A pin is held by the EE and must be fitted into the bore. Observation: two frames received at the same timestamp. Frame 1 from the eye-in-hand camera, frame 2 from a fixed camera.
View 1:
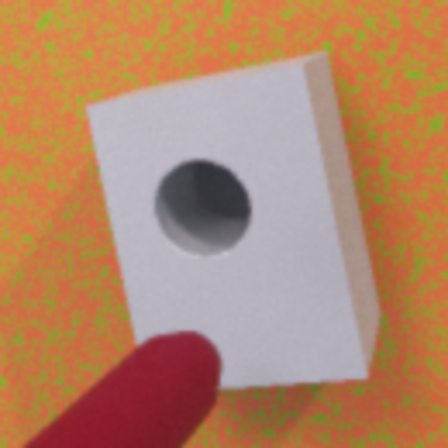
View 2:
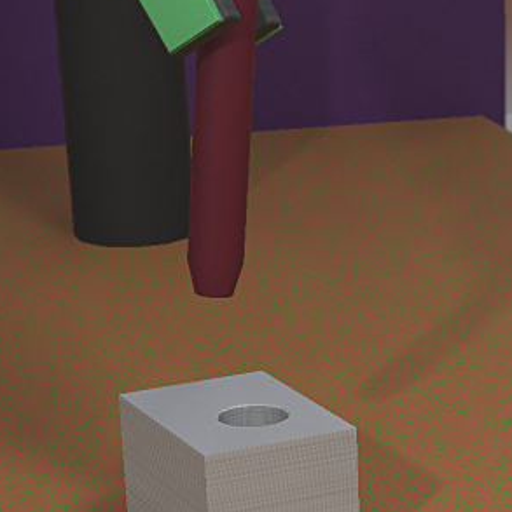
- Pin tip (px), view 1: (192, 360)
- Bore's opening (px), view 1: (201, 209)
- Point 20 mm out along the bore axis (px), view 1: (172, 235)
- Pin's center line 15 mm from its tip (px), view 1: (154, 399)
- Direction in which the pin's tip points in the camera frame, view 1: [0.48, -0.13, 0.87]
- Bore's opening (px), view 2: (253, 415)
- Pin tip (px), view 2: (213, 293)
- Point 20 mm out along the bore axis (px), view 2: (249, 334)
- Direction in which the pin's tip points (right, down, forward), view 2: [-0.09, 0.94, 0.33]
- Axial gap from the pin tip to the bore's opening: 25.9 mm
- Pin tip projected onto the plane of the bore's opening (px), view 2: (219, 396)
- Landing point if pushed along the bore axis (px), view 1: (227, 308)
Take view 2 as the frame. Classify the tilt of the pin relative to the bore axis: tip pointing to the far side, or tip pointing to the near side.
Near side
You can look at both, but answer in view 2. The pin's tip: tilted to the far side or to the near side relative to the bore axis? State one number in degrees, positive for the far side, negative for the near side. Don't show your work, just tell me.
-2.7
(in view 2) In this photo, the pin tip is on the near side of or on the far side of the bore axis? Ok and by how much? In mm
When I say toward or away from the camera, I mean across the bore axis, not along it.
16.1 mm to the far side
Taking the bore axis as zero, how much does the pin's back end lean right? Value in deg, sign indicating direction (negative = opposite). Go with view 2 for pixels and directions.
+5.9
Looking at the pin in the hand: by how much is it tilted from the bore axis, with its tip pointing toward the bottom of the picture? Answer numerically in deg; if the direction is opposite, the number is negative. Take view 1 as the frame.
-1.6
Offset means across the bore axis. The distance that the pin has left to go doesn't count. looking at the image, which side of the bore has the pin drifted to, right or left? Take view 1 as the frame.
right
